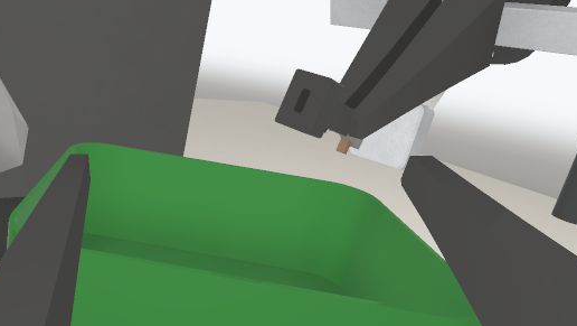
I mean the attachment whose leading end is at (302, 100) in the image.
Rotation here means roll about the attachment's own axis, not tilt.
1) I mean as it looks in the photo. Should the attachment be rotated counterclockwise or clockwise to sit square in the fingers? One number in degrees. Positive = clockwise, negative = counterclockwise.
-4
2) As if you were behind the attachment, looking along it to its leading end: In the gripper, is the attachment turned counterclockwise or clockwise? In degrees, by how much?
4° counterclockwise
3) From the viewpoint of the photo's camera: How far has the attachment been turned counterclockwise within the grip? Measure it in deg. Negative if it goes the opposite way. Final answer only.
-4
